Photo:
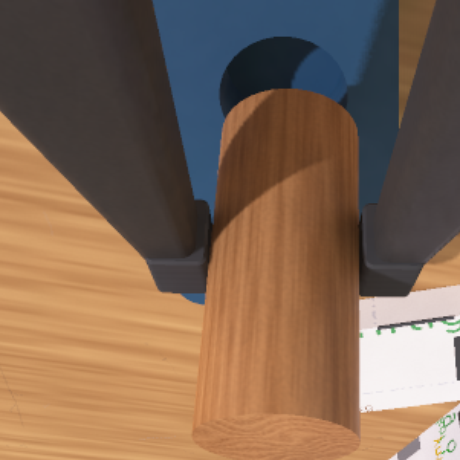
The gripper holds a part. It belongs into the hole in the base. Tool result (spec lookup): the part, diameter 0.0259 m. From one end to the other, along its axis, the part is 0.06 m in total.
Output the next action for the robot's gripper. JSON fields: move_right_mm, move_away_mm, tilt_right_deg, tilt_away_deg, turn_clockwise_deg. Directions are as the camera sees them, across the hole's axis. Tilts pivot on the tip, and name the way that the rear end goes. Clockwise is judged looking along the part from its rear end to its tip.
{"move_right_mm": -1.3, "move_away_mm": 0.3, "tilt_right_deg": 2, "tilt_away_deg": -15, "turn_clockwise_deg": 0}
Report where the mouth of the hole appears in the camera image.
(283, 98)
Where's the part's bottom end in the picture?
(290, 139)
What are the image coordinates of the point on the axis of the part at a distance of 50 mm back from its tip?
(278, 382)
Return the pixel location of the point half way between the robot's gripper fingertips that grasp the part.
(284, 265)
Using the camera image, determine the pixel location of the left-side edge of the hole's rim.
(219, 97)
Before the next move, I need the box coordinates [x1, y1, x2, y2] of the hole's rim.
[219, 36, 347, 152]
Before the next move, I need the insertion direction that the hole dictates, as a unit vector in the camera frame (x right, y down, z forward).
[0.00, -0.76, 0.65]
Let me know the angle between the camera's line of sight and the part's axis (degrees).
49°
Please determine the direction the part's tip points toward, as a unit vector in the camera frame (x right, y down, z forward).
[0.04, -0.90, 0.43]
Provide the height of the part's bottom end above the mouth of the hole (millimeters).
15 mm
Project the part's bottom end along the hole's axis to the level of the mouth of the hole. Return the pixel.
(290, 97)
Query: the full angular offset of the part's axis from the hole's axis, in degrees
15°
